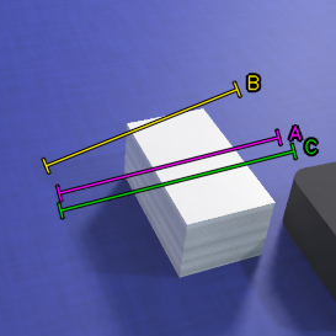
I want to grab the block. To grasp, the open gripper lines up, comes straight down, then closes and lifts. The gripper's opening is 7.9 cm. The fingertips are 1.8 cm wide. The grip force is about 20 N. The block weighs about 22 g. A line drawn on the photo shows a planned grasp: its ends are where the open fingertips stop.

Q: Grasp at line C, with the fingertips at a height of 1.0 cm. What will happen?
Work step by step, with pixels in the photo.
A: Open fingertips: (60, 210) and (293, 151)
Way in: clear.
The fingers overlap it by 1.1 cm from their tips.
Width at the pads: 2.6 cm
Once gripped, the pads press on it head-on.
Weight: about 22 g
Center of mass: (192, 187), 0.5 cm horizontally from the middle of where it's gripped
The pads can hold that.
Answer: It's held firmly, and lifts cleanly.
